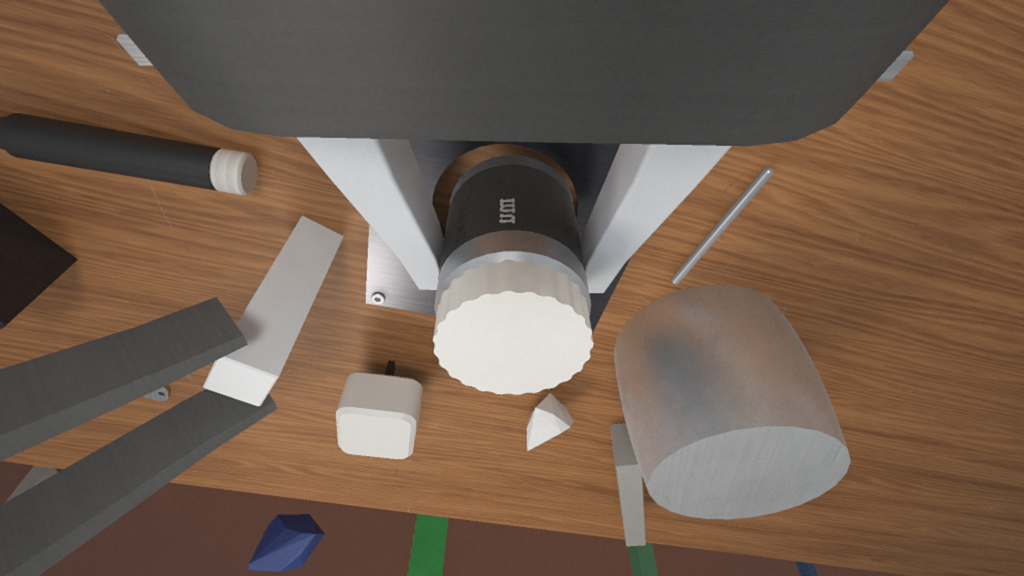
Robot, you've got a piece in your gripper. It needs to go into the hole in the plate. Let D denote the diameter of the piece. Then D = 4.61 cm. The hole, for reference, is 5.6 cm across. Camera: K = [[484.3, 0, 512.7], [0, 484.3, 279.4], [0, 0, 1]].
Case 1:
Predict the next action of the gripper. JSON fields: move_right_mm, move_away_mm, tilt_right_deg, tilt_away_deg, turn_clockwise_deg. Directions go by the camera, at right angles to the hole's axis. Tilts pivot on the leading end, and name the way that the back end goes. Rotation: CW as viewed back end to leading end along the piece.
{"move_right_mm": -2.5, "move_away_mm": 2.9, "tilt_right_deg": -1, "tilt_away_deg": -1, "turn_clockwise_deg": 0}

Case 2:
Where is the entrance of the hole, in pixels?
[504, 211]

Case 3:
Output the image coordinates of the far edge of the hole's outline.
[503, 267]

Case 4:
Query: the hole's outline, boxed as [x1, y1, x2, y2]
[432, 144, 577, 267]

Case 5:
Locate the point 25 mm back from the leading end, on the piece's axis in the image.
[512, 249]

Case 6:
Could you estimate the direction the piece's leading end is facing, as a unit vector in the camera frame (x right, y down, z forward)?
[-0.01, -0.67, 0.74]

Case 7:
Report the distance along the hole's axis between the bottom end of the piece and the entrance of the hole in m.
0.0016 m

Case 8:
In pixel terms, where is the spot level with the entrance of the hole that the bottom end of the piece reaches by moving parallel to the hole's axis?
[511, 205]

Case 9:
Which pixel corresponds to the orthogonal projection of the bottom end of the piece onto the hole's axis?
[504, 214]
